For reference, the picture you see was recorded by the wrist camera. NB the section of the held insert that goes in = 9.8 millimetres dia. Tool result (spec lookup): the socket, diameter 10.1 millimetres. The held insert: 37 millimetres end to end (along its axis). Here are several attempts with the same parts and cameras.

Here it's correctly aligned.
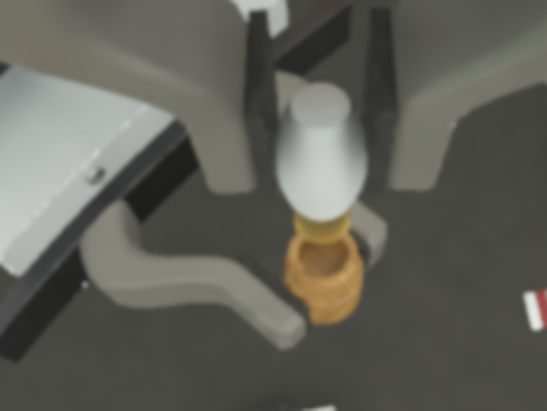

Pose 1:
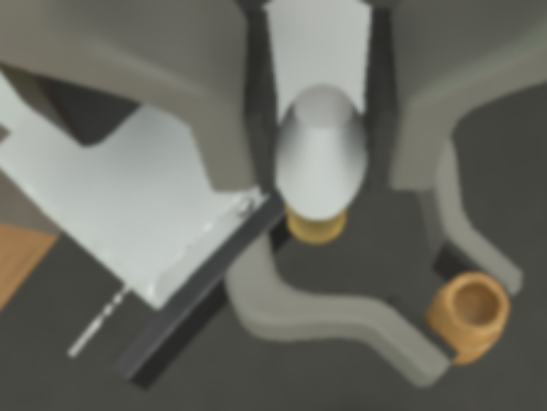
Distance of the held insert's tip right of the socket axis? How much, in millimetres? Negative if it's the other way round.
-34.6

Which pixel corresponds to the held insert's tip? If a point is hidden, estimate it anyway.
(315, 220)

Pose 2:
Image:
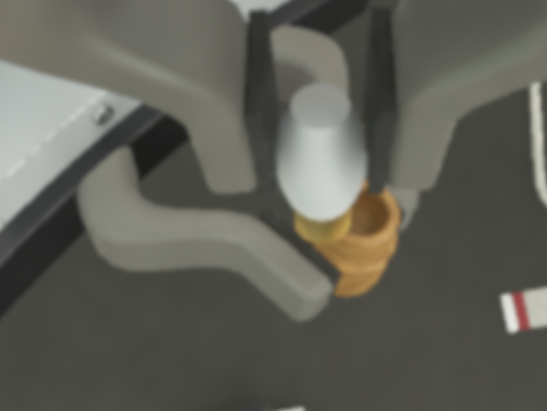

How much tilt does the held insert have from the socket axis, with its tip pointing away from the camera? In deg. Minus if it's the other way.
+4

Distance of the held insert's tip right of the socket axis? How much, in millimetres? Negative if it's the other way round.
-6.2

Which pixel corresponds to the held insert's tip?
(322, 221)

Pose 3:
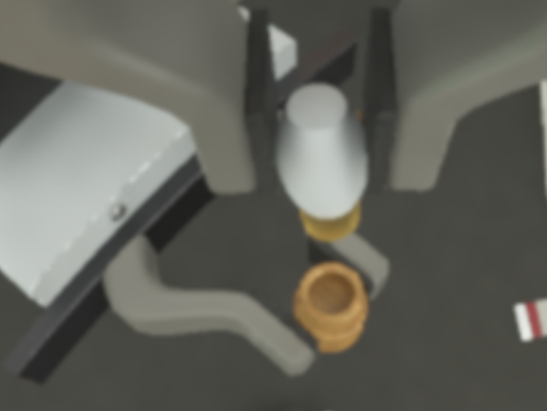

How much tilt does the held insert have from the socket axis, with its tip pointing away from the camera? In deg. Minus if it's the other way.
0

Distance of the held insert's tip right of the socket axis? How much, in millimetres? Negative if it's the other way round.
-1.0

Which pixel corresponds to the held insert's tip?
(330, 218)

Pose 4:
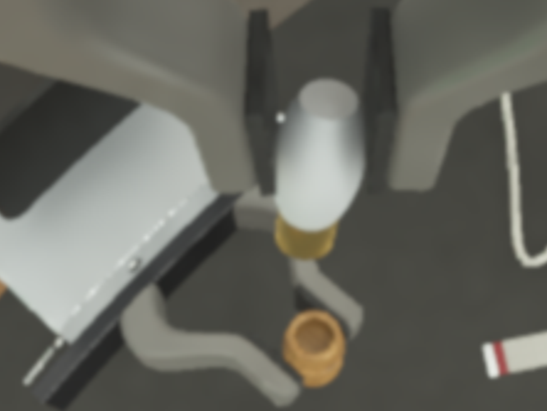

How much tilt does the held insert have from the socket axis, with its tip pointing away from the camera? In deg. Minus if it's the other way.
-5

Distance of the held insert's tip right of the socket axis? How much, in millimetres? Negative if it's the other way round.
-2.9

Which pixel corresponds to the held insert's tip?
(304, 239)

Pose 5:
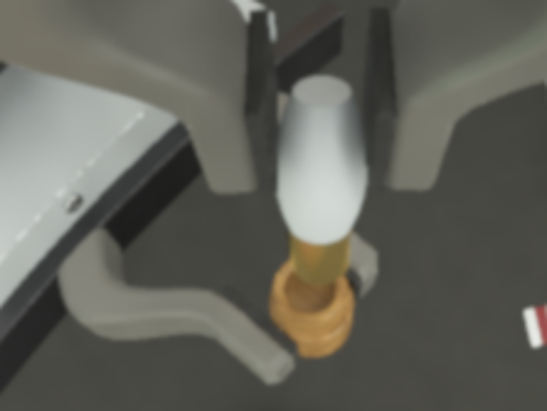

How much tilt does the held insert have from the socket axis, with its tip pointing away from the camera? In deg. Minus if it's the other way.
-19

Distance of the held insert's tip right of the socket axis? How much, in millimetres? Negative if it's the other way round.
+1.9

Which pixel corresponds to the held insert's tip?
(319, 265)

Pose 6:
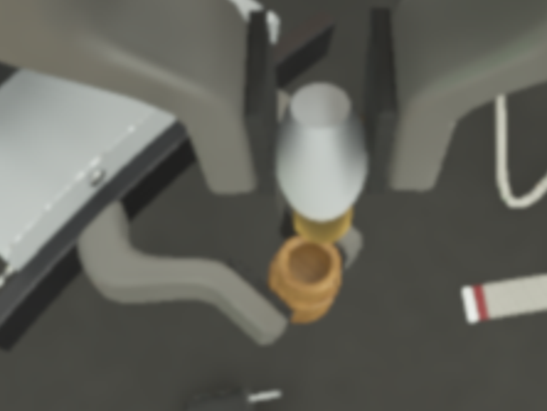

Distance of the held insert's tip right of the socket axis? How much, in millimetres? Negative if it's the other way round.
-0.2

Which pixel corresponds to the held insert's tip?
(322, 221)

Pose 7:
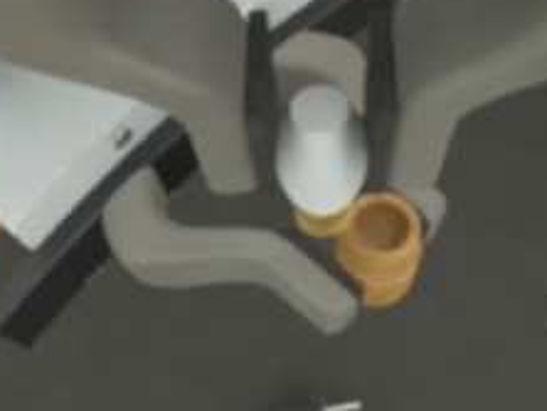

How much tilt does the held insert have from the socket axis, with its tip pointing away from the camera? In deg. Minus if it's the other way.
+3

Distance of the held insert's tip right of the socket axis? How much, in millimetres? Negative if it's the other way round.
-10.5

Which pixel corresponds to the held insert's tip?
(323, 213)
